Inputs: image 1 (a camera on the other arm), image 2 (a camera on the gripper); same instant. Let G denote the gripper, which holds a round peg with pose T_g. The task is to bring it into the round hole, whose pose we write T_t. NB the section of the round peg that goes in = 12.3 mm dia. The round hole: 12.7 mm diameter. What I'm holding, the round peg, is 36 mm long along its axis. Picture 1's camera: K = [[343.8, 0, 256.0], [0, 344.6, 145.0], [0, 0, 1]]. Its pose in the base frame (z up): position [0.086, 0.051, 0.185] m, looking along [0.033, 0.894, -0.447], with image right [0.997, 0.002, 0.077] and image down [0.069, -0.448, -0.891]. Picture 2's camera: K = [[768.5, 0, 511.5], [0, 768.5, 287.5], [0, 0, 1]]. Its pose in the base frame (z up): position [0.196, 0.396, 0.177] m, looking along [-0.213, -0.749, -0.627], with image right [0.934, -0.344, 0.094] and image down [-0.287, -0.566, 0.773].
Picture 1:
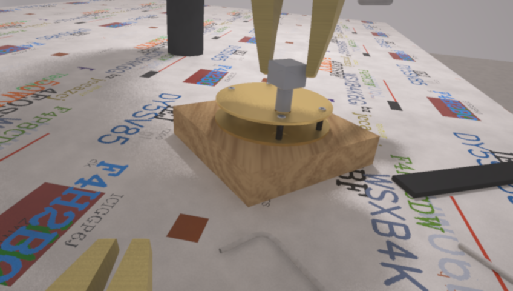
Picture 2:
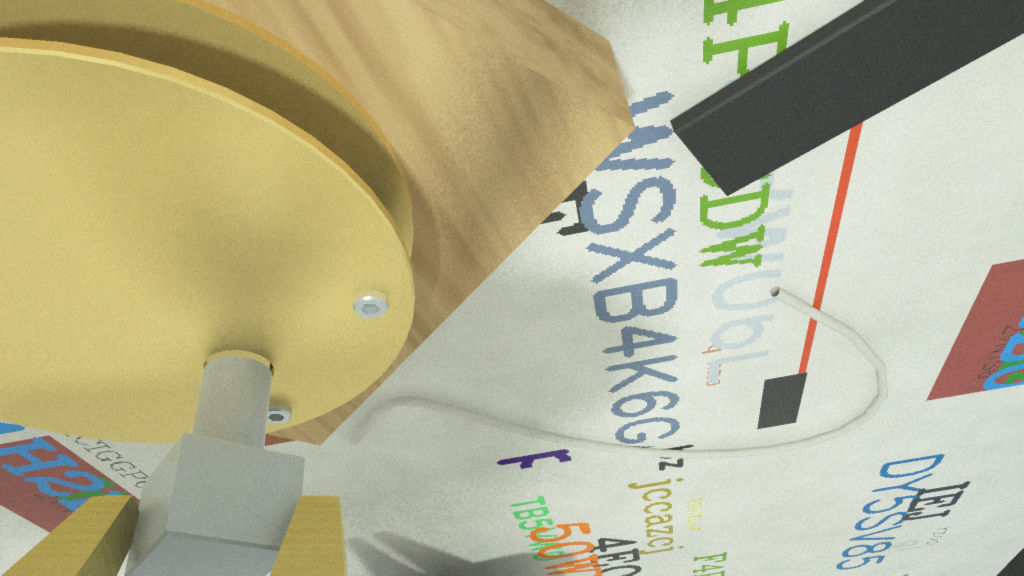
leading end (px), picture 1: (282, 109)
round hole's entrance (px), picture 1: (282, 110)
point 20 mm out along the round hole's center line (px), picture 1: (285, 85)
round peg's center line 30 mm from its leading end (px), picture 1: (287, 70)
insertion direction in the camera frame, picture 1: [-0.08, 0.89, 0.45]
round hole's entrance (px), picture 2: (239, 369)
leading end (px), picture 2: (238, 374)
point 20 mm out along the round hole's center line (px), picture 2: (224, 467)
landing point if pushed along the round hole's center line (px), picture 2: (238, 369)
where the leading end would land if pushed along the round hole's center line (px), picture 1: (282, 110)
